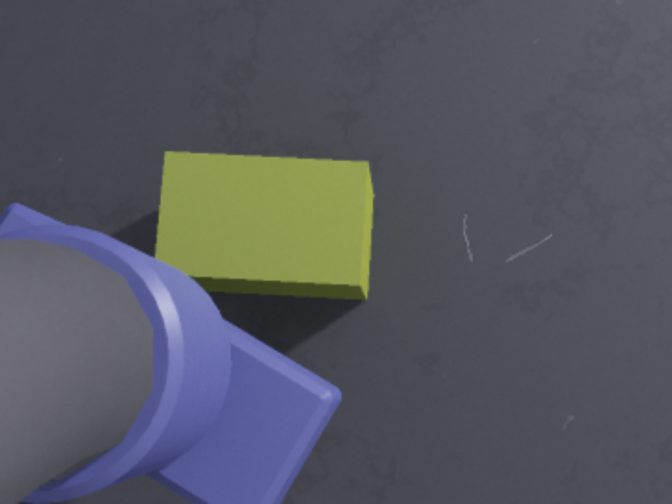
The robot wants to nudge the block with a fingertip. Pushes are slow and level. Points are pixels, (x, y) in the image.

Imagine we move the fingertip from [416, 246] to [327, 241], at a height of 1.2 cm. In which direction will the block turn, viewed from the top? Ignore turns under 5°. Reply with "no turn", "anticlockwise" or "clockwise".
no turn
